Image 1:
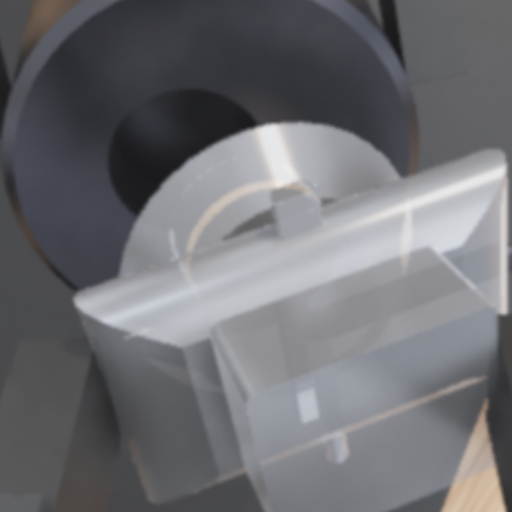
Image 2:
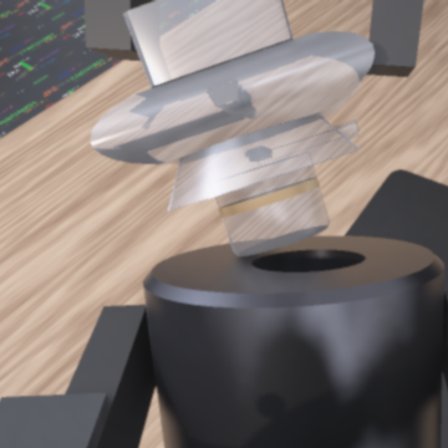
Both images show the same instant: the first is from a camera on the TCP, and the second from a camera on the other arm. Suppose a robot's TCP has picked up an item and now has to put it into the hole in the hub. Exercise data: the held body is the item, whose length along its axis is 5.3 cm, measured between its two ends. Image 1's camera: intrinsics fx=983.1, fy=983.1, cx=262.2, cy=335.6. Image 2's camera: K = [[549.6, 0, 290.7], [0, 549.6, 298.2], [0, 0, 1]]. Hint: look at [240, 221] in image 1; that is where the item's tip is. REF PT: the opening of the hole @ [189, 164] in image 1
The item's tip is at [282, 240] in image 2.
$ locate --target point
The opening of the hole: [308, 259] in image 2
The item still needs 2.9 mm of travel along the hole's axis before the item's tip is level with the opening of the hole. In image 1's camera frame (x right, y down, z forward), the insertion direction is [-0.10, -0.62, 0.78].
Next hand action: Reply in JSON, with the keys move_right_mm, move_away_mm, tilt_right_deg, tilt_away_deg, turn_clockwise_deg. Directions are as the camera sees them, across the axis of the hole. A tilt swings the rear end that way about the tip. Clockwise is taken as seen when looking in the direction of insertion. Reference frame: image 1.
{"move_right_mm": -6.9, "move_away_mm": -9.6, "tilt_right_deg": -14, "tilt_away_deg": 0, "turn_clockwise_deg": 0}
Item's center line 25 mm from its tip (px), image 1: [297, 306]
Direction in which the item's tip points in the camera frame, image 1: [-0.34, -0.57, 0.75]
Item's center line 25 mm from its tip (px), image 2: [249, 135]
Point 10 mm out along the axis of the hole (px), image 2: [306, 214]
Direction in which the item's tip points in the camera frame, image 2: [0.30, 0.93, 0.22]
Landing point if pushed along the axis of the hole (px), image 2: [283, 252]
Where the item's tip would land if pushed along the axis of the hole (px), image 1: [238, 212]
